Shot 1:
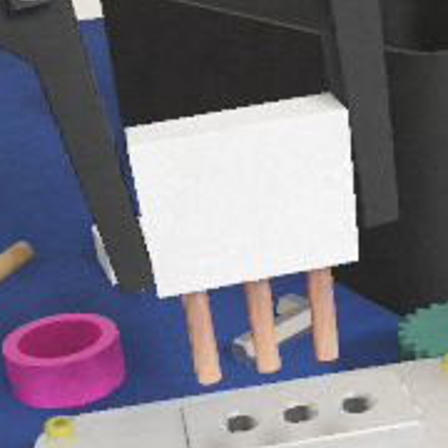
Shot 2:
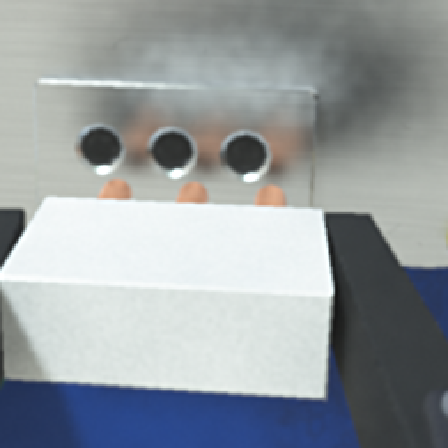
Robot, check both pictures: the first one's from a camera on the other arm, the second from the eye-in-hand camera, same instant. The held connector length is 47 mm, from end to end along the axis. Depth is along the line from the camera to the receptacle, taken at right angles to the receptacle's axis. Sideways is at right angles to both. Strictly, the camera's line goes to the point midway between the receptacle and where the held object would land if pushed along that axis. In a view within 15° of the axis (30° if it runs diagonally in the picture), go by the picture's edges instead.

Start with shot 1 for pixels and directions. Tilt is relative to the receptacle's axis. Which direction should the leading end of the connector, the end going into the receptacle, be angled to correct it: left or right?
left

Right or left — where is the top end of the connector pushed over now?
It is pushed over to the left.

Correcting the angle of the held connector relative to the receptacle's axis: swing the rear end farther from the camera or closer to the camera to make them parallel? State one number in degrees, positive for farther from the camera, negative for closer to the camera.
-1

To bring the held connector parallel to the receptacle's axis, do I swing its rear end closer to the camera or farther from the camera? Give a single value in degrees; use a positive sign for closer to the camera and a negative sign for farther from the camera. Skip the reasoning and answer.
1

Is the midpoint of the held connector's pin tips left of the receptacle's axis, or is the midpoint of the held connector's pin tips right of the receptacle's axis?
Left

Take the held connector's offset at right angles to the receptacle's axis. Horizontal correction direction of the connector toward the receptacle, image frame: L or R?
R

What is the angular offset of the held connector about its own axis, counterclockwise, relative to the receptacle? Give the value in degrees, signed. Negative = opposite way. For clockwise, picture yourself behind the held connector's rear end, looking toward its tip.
0

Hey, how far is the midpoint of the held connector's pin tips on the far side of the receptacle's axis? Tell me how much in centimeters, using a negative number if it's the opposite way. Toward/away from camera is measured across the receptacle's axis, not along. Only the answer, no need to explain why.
0.38

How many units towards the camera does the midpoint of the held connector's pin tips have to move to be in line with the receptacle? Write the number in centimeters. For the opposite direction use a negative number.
0.38
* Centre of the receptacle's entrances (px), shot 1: [298, 411]
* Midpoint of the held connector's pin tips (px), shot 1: [268, 366]
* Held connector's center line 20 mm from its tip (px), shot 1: [254, 271]
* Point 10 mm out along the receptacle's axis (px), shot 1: [295, 367]
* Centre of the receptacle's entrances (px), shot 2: [171, 152]
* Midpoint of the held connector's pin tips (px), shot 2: [193, 196]
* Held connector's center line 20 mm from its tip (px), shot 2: [182, 245]
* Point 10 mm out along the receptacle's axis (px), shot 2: [163, 170]
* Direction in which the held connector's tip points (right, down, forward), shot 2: [0.11, -0.31, 0.94]
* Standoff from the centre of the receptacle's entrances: 0.87 cm
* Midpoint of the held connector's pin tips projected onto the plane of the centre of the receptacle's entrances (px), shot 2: [199, 179]
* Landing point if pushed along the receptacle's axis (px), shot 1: [272, 404]
